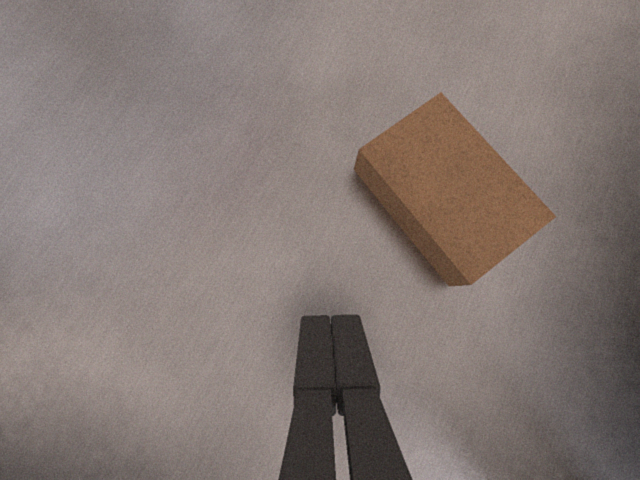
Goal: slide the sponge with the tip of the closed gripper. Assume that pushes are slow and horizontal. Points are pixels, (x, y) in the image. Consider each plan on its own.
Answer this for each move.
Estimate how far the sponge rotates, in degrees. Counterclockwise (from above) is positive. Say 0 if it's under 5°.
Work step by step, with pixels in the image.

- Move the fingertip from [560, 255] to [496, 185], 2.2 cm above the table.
Center of mass: [445, 190]
Looking along the push, its line passes 2.4 cm right of the center of mass.
Pushing on the right turns it counterclockwise.
Answer: 15

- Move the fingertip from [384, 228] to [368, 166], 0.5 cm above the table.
Center of mass: [445, 190]
Looking along the push, its line passes 4.3 cm left of the center of mass.
Pushing on the left turns it clockwise.
Answer: -13
